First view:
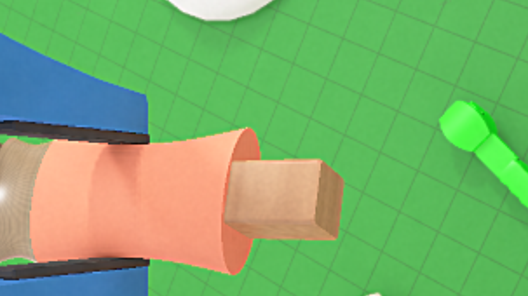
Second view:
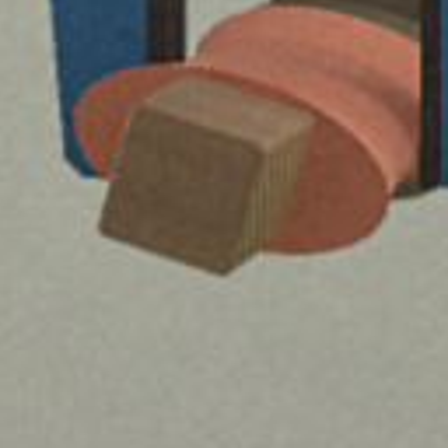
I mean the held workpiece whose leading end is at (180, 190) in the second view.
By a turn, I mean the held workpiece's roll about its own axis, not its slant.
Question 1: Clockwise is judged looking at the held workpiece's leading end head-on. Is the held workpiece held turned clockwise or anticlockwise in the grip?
clockwise

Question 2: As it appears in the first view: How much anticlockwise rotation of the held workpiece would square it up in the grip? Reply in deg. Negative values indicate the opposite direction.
17

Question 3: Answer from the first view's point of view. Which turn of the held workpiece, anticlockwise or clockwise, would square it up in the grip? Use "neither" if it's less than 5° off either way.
anticlockwise

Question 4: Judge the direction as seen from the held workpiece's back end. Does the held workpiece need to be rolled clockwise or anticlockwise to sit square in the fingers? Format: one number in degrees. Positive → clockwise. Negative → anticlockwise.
17
